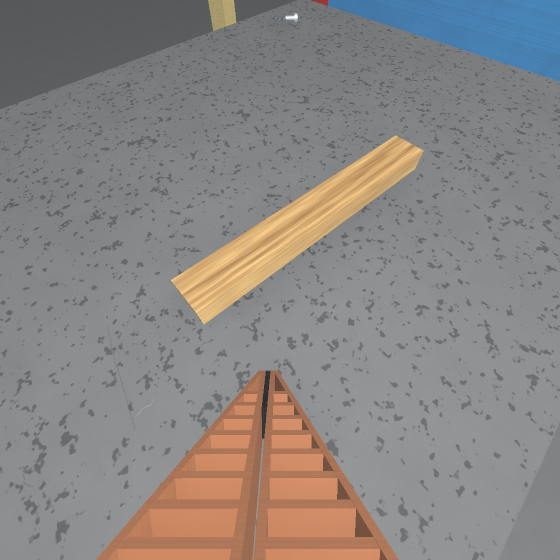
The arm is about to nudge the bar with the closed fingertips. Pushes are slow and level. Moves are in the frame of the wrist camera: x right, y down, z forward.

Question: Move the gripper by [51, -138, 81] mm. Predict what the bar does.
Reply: It slides along with almost no turn.

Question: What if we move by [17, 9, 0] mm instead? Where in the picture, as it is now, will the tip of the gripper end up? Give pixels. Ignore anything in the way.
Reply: [296, 397]
